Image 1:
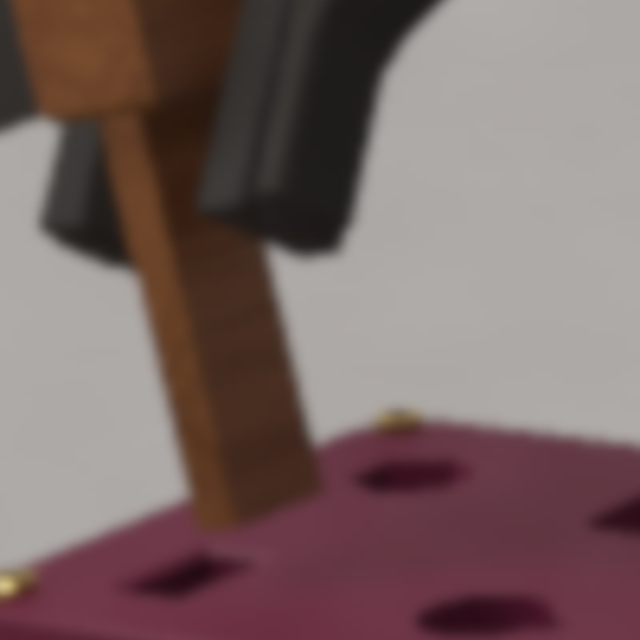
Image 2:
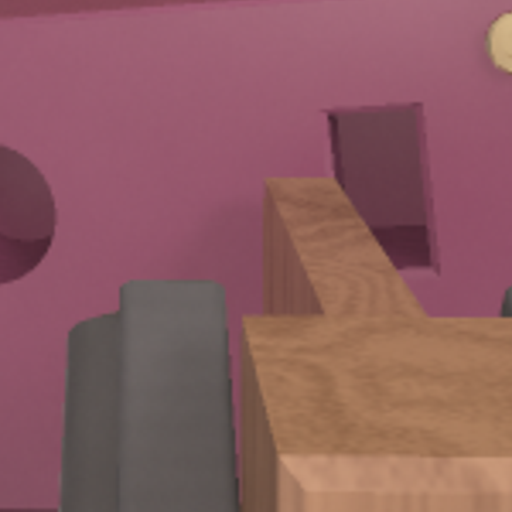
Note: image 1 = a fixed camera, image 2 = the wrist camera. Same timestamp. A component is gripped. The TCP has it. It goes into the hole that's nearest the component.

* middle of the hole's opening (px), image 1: [193, 571]
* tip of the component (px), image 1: [261, 512]
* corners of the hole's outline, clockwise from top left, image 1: [117, 587], [208, 547], [267, 556], [177, 596]
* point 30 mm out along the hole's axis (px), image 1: [172, 283]
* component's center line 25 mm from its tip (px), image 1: [204, 272]
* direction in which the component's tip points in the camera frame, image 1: [0.22, 0.97, 0.06]
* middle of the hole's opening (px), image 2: [379, 193]
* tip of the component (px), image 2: [298, 250]
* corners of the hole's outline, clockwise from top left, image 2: [327, 116], [415, 111], [431, 270], [343, 274]
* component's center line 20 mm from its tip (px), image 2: [334, 329]
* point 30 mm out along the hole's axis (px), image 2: [376, 313]
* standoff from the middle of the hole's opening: 6.3 mm
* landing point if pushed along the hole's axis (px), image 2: [303, 228]
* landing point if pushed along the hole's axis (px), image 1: [265, 571]
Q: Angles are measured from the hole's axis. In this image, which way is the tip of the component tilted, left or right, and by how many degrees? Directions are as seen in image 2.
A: Left, 11 degrees
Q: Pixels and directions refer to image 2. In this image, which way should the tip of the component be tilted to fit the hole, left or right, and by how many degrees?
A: Right, 11 degrees
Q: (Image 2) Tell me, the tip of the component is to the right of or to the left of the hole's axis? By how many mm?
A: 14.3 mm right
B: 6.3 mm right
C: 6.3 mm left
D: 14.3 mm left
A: C
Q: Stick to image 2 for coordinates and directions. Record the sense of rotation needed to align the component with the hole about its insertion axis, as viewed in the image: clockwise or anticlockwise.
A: anticlockwise
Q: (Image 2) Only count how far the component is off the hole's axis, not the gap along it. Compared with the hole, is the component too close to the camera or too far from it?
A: Too far
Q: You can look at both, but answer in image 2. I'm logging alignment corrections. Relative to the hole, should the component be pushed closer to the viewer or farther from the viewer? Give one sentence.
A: It should be pushed closer to the viewer.
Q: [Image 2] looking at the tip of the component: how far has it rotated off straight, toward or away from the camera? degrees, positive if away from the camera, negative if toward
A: +3°
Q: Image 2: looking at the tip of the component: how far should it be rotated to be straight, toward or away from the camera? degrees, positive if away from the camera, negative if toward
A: -3°
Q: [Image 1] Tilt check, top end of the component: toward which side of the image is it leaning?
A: Left
